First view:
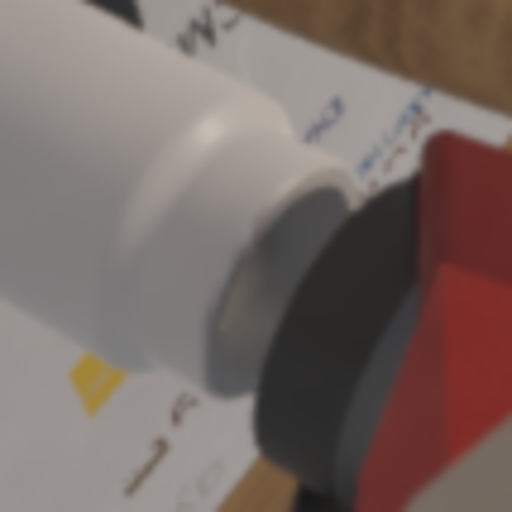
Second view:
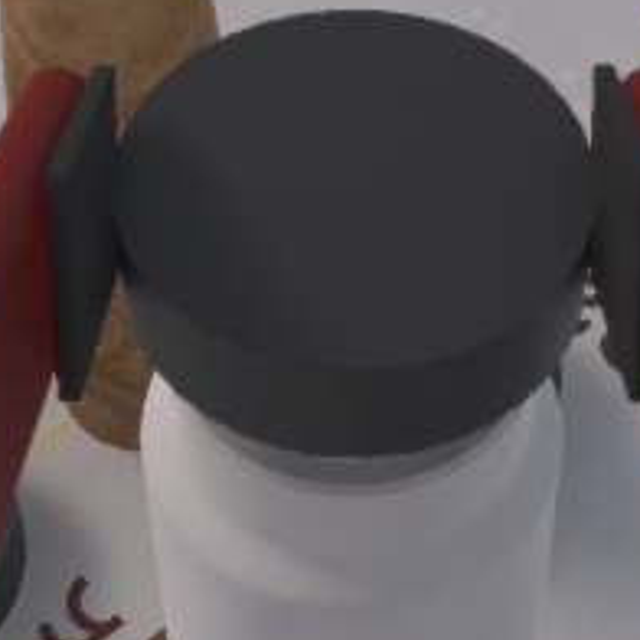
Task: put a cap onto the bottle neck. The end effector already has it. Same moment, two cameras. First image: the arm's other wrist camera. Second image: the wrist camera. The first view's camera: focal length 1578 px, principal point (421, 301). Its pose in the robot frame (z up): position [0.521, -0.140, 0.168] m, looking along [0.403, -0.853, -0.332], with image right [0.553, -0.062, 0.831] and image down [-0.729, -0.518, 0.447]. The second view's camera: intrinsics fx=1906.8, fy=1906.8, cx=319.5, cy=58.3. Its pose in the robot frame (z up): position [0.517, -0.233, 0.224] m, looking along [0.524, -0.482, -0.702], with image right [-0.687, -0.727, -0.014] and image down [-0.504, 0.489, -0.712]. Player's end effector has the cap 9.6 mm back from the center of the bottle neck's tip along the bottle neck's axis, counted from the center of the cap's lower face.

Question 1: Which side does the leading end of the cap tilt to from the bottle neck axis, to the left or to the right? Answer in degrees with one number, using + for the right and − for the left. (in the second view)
-0.1
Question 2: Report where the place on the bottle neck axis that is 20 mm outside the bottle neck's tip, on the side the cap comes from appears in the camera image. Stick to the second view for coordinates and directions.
(350, 178)
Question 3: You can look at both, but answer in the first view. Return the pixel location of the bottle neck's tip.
(287, 284)
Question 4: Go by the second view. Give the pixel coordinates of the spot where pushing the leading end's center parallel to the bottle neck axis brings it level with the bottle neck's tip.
(353, 335)
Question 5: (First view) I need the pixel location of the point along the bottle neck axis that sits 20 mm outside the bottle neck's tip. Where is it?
(422, 359)
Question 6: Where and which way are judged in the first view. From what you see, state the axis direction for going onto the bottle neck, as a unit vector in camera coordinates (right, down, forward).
[-0.83, -0.45, 0.33]
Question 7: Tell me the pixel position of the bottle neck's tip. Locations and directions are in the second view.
(351, 330)
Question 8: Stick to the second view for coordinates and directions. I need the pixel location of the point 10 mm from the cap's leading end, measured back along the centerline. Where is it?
(353, 186)
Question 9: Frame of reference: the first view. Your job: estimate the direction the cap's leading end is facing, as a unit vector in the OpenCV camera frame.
[-0.84, -0.45, 0.32]
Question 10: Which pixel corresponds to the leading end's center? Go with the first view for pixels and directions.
(347, 322)
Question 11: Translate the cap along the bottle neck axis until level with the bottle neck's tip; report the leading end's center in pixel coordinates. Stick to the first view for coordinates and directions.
(284, 287)
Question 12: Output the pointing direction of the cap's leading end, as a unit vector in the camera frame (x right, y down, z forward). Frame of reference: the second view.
[0.01, 0.72, 0.69]
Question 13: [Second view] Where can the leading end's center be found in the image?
(353, 265)
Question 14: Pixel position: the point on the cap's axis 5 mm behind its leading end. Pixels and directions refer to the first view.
(382, 340)
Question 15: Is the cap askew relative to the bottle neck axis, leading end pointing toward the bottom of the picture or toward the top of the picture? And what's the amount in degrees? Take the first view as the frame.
down, 0.2°
